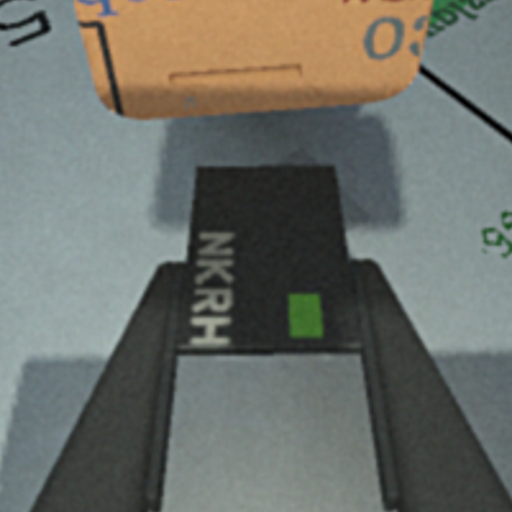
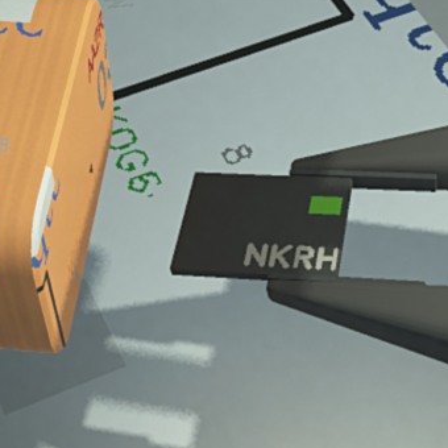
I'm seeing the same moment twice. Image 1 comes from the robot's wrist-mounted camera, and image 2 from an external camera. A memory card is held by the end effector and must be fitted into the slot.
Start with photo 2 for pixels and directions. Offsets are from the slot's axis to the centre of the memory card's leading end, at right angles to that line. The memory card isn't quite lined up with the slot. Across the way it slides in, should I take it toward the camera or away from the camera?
toward
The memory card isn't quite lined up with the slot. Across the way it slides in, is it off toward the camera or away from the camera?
away
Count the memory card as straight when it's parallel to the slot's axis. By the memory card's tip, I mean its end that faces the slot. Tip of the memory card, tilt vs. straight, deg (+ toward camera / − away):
-10°
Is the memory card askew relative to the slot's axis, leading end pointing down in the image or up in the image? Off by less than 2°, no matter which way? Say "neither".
neither
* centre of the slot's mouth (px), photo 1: (235, 75)
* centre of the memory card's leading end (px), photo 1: (265, 169)
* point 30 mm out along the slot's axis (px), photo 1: (246, 213)
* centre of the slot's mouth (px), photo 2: (81, 218)
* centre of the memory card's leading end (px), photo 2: (183, 222)
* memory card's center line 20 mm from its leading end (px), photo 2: (283, 226)
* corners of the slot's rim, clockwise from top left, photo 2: (91, 161), (93, 173), (70, 277), (67, 267)
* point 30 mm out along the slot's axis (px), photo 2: (236, 229)
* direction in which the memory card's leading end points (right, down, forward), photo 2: [-0.98, -0.05, 0.21]
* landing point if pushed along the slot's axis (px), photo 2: (87, 215)
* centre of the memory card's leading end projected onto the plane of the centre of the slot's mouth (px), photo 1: (256, 89)
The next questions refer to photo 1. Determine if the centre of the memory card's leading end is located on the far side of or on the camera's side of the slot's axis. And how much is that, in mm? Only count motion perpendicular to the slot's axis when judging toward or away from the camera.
4 mm to the far side
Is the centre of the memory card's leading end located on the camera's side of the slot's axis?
no
